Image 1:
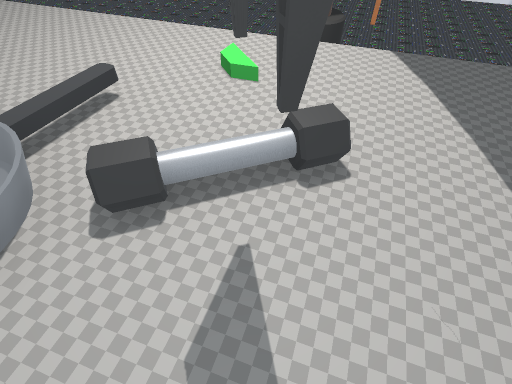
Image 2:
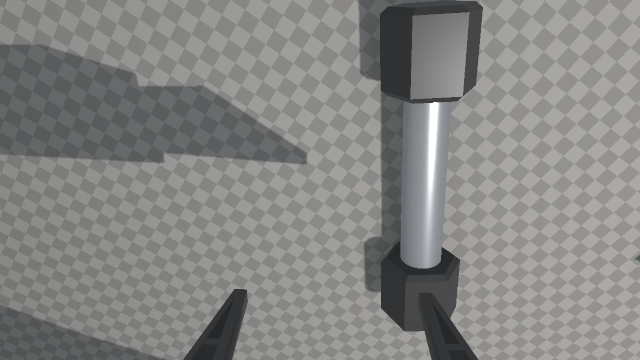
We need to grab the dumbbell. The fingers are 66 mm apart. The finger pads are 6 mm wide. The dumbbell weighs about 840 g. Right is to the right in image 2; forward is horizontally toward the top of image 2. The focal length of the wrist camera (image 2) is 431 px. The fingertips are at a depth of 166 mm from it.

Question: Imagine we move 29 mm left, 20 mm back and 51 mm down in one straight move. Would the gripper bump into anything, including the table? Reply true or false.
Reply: false
